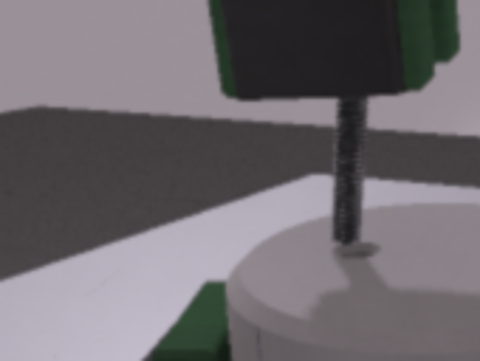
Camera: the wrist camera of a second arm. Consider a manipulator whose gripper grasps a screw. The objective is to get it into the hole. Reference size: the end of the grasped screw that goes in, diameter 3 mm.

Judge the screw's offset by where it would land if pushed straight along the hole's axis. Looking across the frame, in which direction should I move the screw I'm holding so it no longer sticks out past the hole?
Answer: To the right.
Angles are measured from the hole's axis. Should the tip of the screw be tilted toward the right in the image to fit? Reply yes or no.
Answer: yes
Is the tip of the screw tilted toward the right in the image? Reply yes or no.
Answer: no
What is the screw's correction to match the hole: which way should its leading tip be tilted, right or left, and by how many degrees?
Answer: Right, 6 degrees
